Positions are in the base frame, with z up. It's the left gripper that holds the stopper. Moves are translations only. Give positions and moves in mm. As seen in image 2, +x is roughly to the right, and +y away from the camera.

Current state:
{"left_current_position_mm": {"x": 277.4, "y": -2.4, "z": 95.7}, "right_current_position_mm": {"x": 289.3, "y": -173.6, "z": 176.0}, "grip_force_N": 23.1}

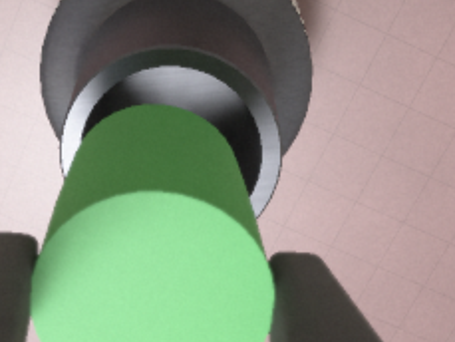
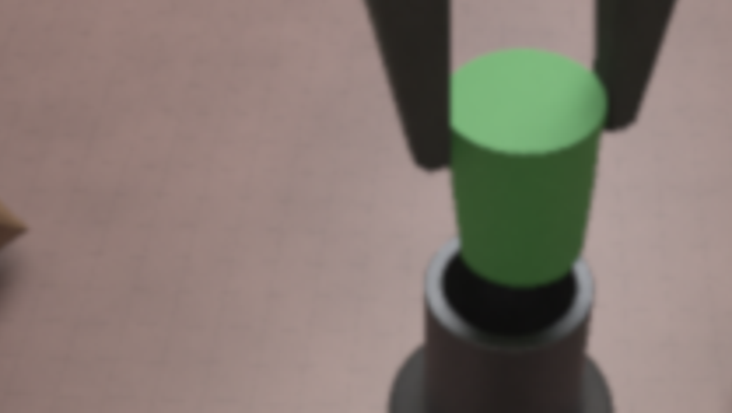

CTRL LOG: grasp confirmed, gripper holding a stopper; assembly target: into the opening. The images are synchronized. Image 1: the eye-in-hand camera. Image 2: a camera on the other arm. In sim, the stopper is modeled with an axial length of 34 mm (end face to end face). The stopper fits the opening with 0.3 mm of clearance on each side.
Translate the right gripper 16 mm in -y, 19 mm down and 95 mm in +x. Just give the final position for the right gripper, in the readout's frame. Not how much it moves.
{"x": 384.3, "y": -189.6, "z": 157.0}

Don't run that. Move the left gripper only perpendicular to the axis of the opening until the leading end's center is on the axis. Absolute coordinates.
{"x": 275.7, "y": -3.4, "z": 95.7}
